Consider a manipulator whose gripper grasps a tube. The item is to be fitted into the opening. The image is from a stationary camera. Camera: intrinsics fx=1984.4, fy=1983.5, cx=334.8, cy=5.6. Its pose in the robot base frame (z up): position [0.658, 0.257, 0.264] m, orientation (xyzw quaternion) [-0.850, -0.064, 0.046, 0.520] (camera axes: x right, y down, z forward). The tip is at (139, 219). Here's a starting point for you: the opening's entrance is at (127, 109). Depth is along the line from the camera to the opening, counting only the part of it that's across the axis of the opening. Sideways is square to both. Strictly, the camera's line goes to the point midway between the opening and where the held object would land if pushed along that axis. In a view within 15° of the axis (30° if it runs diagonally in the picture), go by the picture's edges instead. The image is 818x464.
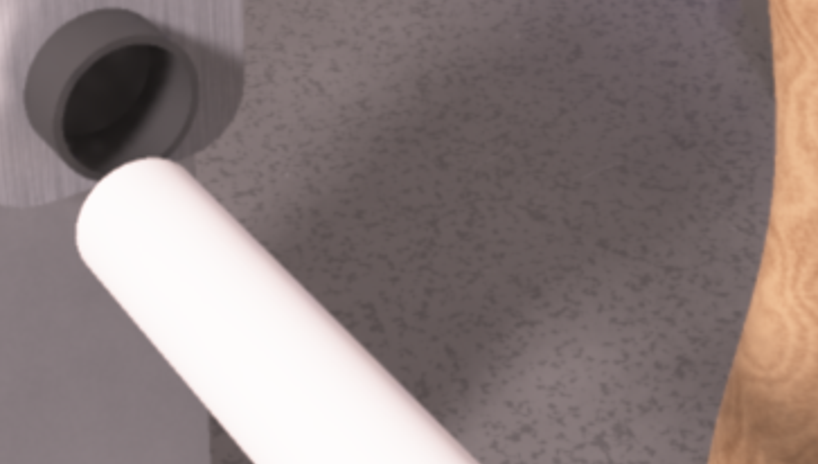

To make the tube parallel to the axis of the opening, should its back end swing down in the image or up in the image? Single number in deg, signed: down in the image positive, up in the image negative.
-1.2
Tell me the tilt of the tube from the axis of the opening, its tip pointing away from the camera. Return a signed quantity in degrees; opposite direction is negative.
1.6
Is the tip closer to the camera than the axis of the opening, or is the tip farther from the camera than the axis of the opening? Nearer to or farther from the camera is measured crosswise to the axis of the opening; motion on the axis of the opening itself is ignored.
farther
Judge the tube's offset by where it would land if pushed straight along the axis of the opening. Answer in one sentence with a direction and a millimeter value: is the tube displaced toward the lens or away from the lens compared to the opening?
It is displaced 8.7 mm away from the lens.
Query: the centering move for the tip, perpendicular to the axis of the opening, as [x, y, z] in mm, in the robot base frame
[1.8, 1.6, 12.3]
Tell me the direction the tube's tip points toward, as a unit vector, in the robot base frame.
[-0.63, 0.78, -0.01]
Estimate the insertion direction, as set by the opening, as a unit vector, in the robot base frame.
[-0.66, 0.75, 0.00]
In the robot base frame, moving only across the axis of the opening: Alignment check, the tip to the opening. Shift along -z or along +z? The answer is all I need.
+z
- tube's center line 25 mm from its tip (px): (230, 318)
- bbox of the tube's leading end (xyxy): [77, 159, 199, 279]
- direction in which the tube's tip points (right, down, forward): [-0.50, -0.38, 0.78]
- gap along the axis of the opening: 6.5 mm
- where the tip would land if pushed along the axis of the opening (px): (116, 196)
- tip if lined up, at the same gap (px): (151, 131)
